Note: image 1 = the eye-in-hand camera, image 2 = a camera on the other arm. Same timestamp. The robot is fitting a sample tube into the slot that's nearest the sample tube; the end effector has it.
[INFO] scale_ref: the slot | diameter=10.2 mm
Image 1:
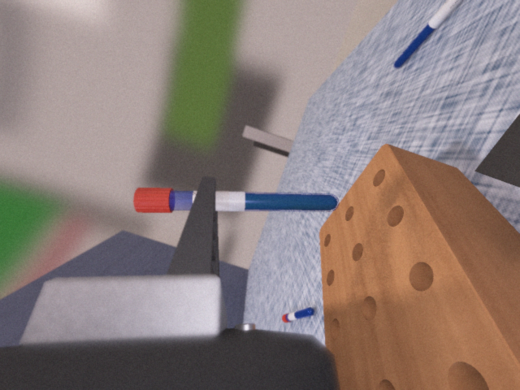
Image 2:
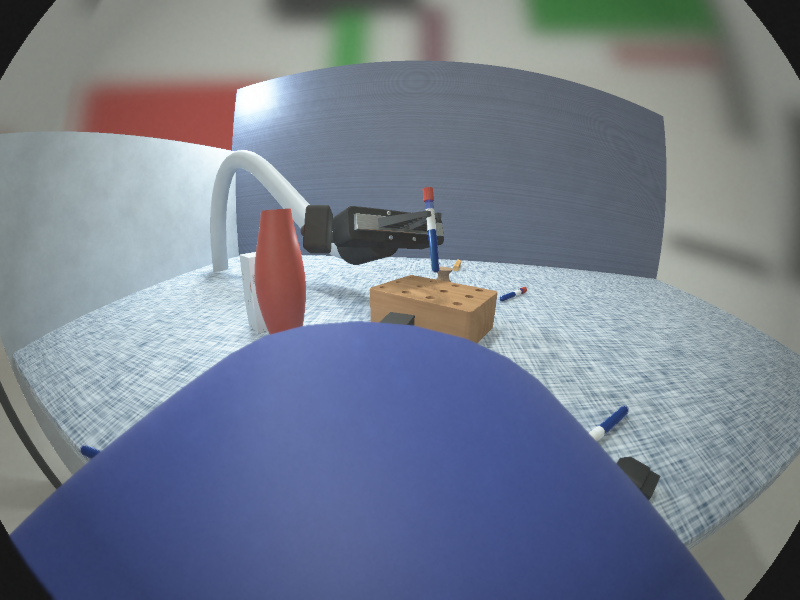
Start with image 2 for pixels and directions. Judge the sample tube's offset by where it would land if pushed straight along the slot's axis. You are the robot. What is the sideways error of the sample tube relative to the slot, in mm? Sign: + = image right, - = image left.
+4.1 mm
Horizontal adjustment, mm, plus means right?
-4.1 mm
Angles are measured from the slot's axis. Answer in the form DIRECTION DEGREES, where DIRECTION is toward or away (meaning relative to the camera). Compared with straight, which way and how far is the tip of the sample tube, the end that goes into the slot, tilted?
toward 16
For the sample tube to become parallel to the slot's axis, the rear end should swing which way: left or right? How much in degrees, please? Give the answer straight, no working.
8 degrees right
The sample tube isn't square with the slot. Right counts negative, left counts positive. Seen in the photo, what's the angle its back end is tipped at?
8°
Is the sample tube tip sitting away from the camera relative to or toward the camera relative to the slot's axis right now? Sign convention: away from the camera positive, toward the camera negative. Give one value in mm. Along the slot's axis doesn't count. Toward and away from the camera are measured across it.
+3.0
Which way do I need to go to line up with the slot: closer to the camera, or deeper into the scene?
Closer to the camera.
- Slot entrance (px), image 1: (395, 216)
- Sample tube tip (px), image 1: (338, 202)
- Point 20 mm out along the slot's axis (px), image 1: (354, 202)
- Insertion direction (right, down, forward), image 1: [0.95, 0.31, 0.04]
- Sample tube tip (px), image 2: (435, 273)
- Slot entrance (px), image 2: (430, 297)
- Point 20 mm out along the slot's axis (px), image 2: (431, 278)
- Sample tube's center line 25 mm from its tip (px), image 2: (433, 248)
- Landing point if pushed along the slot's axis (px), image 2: (434, 297)
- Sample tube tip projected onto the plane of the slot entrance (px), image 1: (387, 219)
